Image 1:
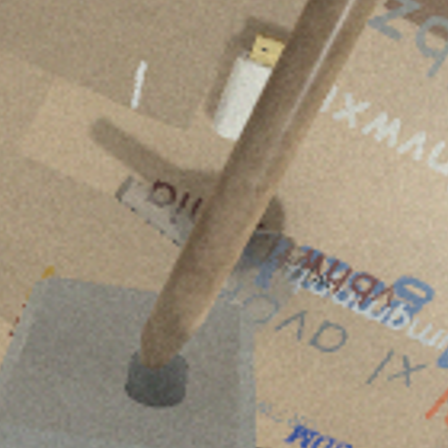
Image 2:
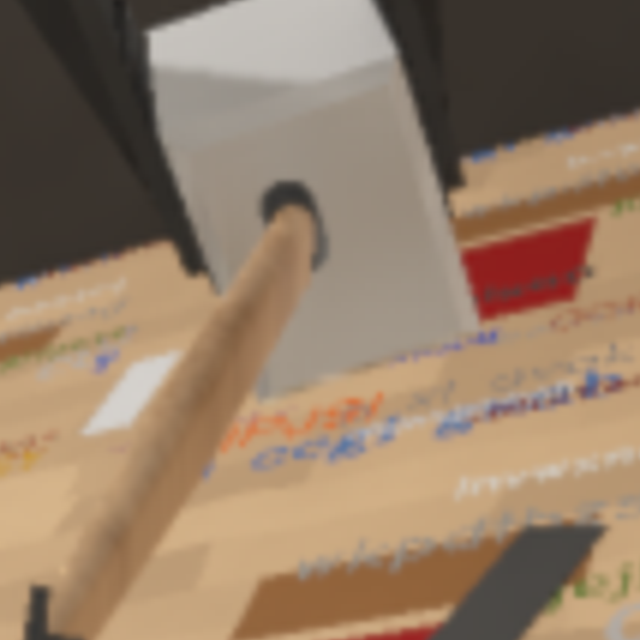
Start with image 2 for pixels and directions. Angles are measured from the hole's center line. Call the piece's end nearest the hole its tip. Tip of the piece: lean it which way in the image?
Left
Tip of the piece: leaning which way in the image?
Right
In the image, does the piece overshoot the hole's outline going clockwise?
Yes.
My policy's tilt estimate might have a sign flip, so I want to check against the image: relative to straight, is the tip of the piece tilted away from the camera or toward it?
The tip is tilted away from the camera.
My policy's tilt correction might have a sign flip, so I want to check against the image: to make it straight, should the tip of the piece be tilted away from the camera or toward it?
The tip should be tilted toward the camera.
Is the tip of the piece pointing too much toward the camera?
No
